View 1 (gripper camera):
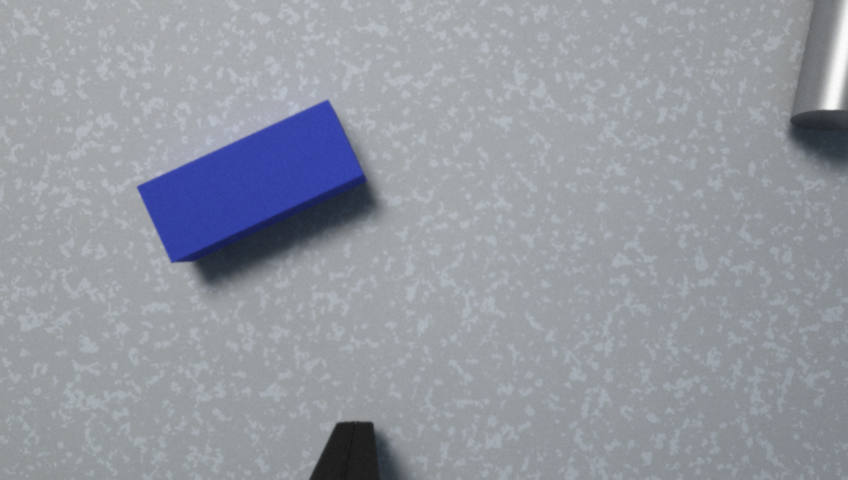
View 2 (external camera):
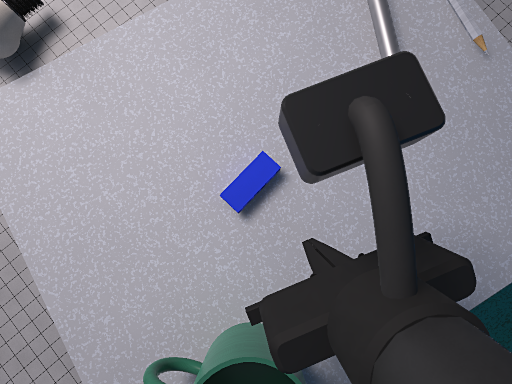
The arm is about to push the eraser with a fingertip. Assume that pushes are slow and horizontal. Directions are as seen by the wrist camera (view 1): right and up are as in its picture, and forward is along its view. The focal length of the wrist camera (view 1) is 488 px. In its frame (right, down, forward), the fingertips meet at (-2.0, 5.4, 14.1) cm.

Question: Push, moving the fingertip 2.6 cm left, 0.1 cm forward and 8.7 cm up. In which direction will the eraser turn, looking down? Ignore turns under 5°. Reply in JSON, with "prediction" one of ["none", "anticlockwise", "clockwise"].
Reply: {"prediction": "anticlockwise"}

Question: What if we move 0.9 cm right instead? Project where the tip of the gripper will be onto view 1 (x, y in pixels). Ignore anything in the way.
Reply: (388, 426)
